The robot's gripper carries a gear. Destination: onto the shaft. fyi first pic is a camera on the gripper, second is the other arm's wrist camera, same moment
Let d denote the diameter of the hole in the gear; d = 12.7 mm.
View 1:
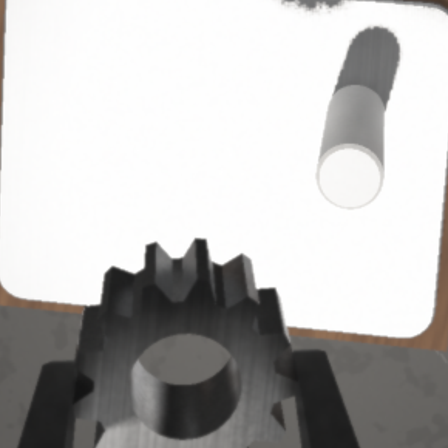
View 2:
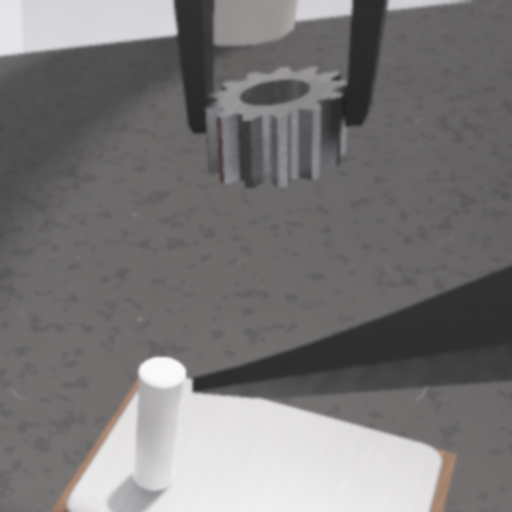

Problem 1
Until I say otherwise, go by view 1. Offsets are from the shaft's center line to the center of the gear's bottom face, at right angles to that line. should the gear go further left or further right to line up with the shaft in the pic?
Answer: further right

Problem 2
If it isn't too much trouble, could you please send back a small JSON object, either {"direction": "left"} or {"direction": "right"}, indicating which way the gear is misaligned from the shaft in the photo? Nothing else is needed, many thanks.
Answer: {"direction": "left"}

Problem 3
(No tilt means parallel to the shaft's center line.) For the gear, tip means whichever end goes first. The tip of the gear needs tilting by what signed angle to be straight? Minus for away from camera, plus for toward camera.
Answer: +2.2°

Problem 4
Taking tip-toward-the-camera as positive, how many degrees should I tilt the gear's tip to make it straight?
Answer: 2.2 degrees

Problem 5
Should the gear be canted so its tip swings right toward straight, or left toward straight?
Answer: Right

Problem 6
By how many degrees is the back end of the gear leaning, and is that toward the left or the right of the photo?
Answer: 9.4°, toward the right.

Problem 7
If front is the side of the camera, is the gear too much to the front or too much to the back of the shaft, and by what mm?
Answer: Too much to the back, 4.8 mm.

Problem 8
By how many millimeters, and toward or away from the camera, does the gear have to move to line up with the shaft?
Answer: 4.8 mm toward the camera.
